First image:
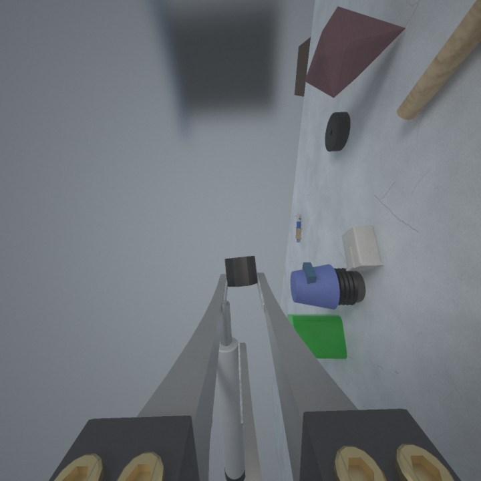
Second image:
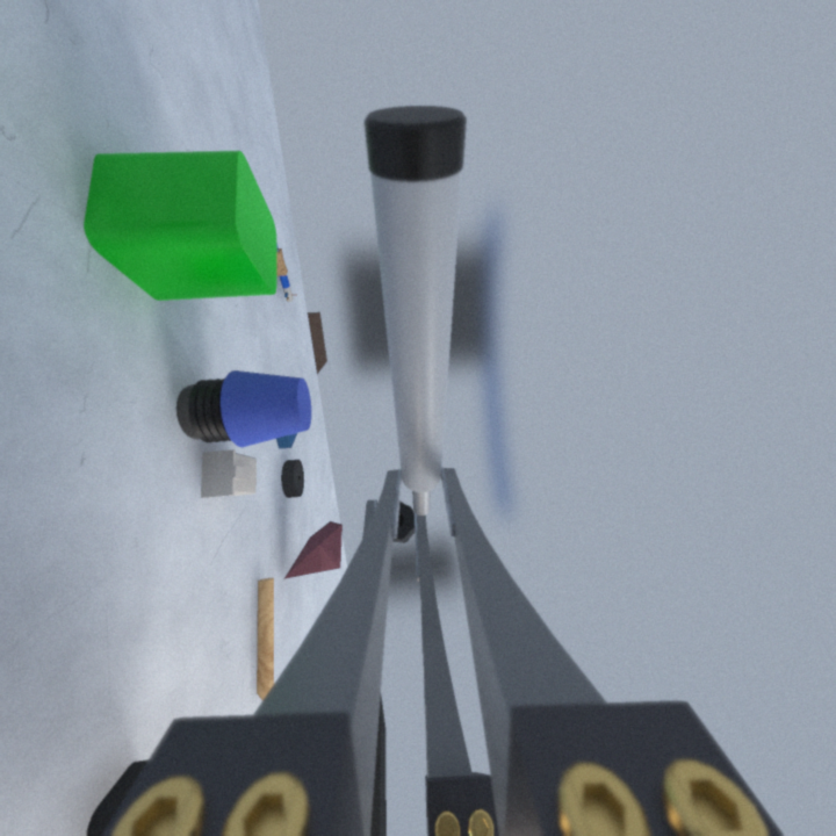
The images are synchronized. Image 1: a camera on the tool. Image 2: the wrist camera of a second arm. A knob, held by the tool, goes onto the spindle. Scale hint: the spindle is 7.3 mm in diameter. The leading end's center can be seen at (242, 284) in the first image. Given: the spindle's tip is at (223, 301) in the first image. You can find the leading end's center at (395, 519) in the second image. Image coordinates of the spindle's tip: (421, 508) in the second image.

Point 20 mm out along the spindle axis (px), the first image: (221, 269)
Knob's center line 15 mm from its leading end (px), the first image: (239, 259)
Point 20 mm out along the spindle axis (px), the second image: (422, 527)
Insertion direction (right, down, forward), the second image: [-0.02, -0.65, -0.76]
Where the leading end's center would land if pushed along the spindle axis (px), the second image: (394, 509)
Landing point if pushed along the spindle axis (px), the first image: (243, 300)
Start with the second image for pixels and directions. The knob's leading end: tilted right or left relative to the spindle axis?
Left
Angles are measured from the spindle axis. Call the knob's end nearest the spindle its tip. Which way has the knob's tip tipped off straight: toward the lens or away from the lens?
Toward the lens, by 15°.
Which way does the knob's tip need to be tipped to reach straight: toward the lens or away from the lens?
Away from the lens, by 15°.
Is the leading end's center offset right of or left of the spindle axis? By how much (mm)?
Left, 12.0 mm
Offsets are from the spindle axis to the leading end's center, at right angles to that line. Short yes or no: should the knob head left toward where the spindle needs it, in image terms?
No
